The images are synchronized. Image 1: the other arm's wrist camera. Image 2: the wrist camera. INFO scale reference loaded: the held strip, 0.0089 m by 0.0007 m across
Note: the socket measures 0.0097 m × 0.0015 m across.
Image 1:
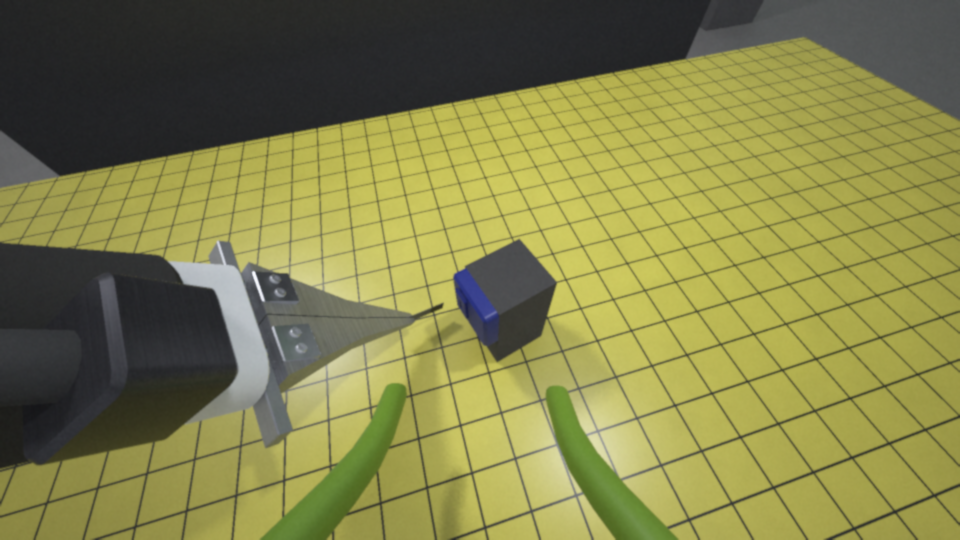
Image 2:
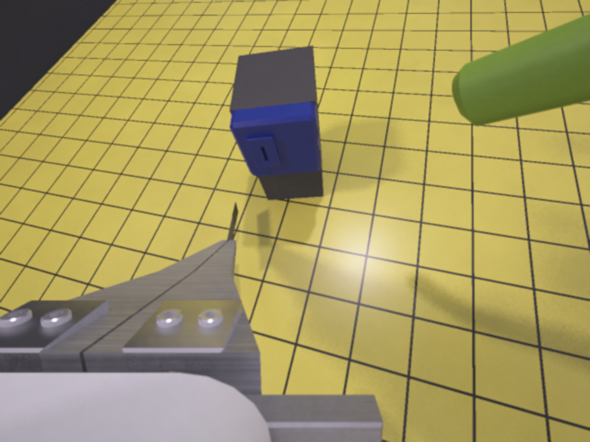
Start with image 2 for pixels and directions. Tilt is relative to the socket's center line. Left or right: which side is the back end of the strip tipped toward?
Left
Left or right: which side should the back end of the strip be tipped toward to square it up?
Right
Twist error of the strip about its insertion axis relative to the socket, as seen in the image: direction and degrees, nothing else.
clockwise 8°
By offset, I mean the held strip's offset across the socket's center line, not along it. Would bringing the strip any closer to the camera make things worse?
No
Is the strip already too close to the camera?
No
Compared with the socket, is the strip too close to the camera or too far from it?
Too far
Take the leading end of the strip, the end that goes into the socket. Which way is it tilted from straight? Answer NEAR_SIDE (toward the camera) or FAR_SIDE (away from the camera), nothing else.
FAR_SIDE
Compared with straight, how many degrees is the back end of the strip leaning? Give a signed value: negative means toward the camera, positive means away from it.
-9°
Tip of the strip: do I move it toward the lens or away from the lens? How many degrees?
Toward the lens, 9°
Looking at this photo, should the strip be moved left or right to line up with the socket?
It should be moved right.
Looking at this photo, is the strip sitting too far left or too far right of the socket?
It's sitting too far left.
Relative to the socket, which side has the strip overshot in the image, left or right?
Left
